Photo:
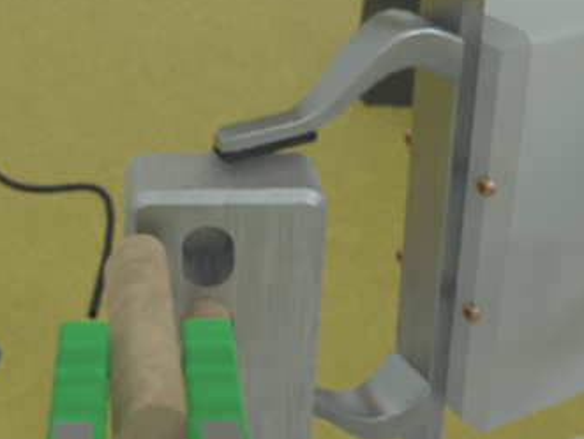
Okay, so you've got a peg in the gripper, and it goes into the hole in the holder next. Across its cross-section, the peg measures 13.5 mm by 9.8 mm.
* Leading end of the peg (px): [134, 262]
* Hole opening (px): [207, 257]
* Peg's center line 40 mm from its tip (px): [148, 413]
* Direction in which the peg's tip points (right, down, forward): [-0.06, -0.39, 0.92]
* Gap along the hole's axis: 3.7 mm
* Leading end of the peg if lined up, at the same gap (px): [209, 267]
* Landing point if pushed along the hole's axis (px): [134, 252]
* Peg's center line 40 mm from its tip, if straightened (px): [133, 408]
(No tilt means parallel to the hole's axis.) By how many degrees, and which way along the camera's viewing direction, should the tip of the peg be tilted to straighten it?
1.6° away from the camera
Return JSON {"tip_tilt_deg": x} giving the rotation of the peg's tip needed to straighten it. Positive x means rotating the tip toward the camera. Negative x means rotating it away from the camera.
{"tip_tilt_deg": -1.6}
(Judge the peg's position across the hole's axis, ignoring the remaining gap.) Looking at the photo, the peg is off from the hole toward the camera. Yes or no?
Yes
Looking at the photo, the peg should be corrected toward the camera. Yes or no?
No
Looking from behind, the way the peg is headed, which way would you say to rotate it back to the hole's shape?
Counterclockwise.
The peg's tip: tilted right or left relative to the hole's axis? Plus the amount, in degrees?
Left, 3.2°
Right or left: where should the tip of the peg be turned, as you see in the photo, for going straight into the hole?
right
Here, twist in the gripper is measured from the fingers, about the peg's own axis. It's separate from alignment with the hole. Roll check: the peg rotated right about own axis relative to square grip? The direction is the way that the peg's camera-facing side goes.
Yes
